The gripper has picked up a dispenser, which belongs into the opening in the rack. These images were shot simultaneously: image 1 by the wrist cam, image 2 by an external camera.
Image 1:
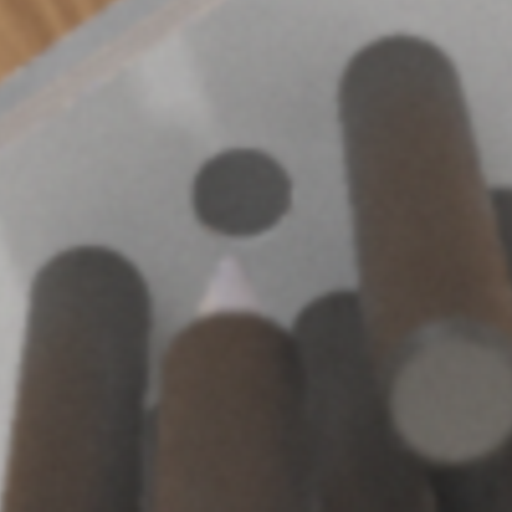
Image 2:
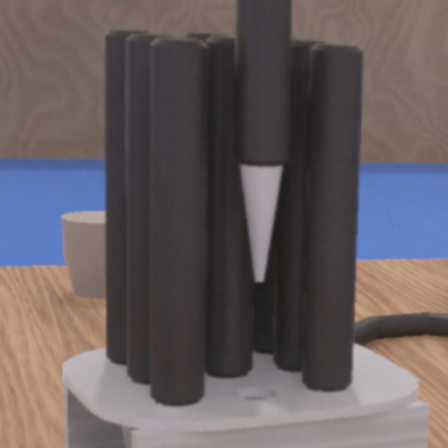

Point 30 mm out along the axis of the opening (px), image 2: (257, 226)
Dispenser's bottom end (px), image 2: (259, 281)
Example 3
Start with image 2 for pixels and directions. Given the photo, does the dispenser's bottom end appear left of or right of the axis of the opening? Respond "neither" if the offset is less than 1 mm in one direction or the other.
neither
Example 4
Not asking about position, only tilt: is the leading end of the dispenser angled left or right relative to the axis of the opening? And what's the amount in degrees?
0°
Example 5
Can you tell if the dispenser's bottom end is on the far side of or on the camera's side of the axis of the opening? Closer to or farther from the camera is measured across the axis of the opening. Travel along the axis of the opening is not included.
Camera's side
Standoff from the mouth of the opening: 20.8 mm
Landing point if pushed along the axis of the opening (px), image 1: (229, 172)
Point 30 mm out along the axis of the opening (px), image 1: (246, 339)
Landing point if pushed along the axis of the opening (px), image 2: (256, 396)
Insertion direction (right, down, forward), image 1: [0.00, -0.45, 0.89]
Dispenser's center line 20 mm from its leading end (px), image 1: (233, 371)
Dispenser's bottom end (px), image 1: (231, 265)
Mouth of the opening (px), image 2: (254, 393)
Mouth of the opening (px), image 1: (242, 197)
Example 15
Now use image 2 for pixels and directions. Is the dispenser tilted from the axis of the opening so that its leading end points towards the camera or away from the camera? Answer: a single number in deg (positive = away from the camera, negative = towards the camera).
0
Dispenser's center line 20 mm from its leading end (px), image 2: (261, 165)
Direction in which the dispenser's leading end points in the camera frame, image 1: [0.00, -0.45, 0.89]
